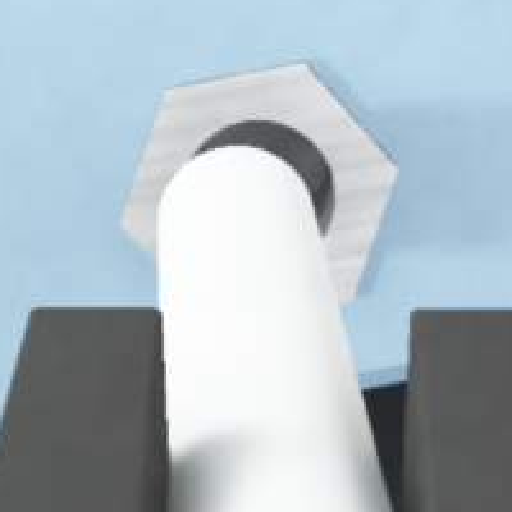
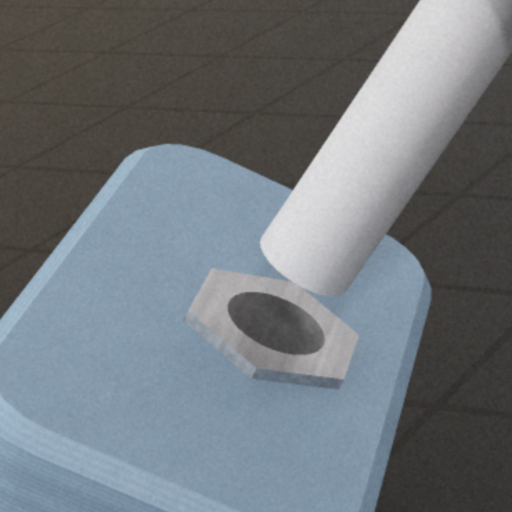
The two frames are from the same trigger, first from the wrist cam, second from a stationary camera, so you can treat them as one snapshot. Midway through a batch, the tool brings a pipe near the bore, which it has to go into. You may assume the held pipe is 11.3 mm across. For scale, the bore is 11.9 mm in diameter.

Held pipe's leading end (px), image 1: (236, 221)
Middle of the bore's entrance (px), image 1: (258, 196)
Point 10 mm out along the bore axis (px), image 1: (256, 222)
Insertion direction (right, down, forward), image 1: [0.02, -0.11, 0.99]
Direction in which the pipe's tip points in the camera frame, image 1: [-0.04, -0.23, 0.97]
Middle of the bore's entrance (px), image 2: (276, 322)
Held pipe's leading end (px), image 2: (304, 263)
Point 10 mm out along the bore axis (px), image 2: (311, 253)
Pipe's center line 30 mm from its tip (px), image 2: (447, 53)
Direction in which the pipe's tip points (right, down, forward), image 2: [-0.57, 0.78, 0.25]
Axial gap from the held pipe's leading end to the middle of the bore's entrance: 9.1 mm
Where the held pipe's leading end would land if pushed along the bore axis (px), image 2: (272, 328)
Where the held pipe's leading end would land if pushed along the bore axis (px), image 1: (239, 197)
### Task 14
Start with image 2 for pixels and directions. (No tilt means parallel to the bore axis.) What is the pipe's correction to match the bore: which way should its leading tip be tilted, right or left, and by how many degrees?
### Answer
Right, 7 degrees
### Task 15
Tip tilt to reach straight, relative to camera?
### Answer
3° away from the camera.
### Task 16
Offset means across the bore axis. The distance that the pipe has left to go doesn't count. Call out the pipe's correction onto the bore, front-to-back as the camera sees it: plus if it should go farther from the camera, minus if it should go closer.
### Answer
+1.5 mm
